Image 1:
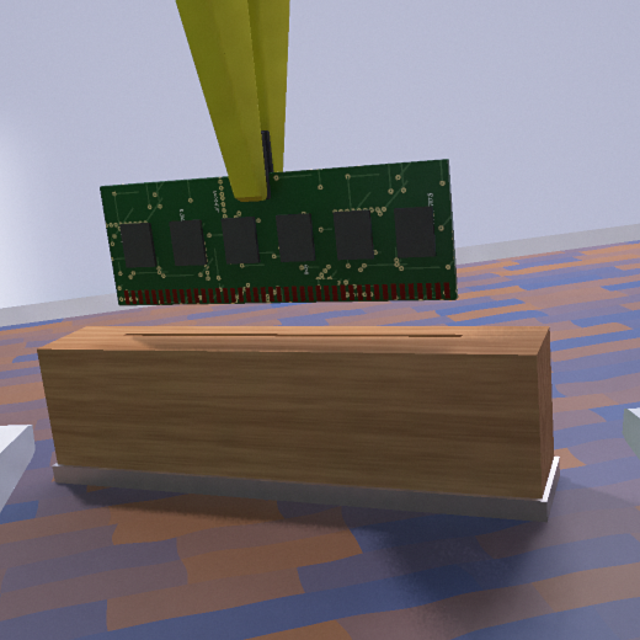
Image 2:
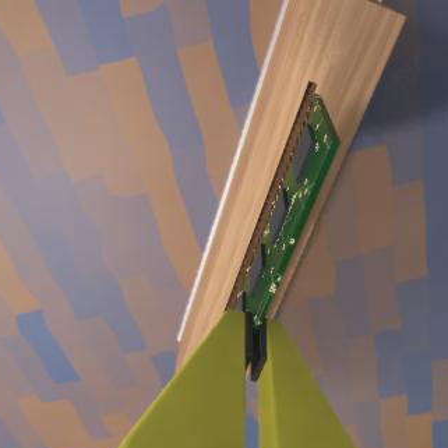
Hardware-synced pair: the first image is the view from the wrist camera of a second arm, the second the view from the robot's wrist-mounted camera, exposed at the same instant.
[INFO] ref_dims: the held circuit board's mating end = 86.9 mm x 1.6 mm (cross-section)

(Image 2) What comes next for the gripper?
It's lined up and straight, so slide it straight in.
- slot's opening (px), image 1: (280, 335)
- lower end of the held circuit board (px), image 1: (275, 302)
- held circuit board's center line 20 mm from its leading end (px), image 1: (265, 218)
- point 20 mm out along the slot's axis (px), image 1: (271, 252)
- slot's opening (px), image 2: (251, 248)
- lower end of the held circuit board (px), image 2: (251, 264)
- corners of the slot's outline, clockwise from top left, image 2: (306, 88), (315, 91), (212, 362), (205, 360)
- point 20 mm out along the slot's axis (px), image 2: (251, 288)
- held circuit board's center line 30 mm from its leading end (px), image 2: (252, 335)
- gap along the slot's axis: 8.1 mm
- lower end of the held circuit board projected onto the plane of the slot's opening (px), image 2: (251, 249)
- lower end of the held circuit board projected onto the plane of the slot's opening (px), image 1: (279, 335)

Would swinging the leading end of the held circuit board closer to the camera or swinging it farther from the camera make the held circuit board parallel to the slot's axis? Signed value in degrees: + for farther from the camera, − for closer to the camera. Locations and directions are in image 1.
0.2
